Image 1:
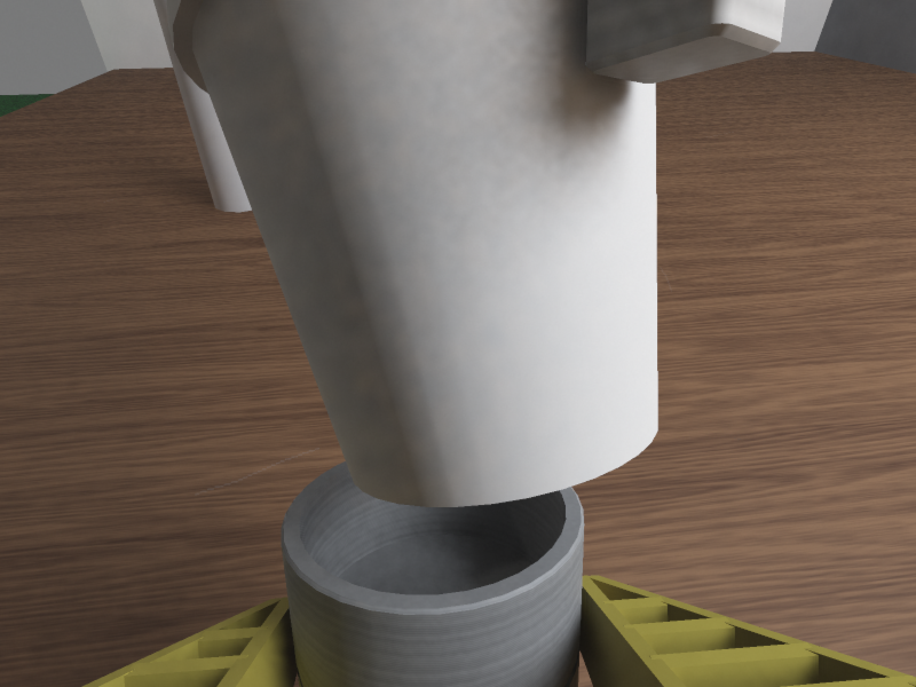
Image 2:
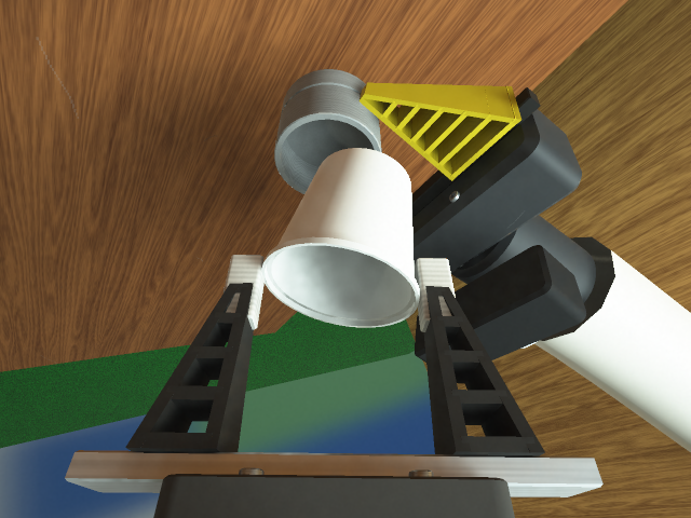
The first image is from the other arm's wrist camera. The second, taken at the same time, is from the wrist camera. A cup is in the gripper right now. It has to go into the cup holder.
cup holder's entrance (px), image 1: [433, 501]
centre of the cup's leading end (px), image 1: [499, 435]
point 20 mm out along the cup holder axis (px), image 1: [428, 370]
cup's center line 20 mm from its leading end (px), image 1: [468, 268]
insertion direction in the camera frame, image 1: [0.03, 0.97, 0.24]
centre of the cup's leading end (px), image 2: [363, 185]
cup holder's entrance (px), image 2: [328, 161]
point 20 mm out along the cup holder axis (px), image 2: [326, 196]
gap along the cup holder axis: 15.0 mm
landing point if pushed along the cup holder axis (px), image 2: [362, 160]
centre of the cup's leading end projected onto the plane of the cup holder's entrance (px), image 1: [500, 545]

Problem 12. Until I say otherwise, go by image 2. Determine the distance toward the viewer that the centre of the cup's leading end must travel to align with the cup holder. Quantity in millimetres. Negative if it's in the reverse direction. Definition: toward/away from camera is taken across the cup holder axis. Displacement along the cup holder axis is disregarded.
-0.9

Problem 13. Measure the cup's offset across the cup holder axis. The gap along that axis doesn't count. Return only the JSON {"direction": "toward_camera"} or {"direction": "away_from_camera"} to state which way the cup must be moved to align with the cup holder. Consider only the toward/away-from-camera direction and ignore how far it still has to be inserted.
{"direction": "away_from_camera"}

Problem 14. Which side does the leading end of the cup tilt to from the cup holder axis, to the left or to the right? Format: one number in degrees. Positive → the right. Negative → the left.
11

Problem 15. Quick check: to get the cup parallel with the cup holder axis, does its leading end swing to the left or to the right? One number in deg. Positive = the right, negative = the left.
-11

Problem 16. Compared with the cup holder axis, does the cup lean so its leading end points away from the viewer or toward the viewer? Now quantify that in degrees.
4° toward
